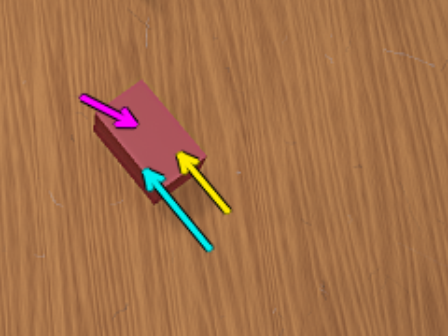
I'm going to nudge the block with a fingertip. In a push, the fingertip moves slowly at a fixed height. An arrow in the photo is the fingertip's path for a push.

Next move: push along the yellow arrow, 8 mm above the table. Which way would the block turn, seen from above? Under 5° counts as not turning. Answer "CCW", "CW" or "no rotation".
CCW
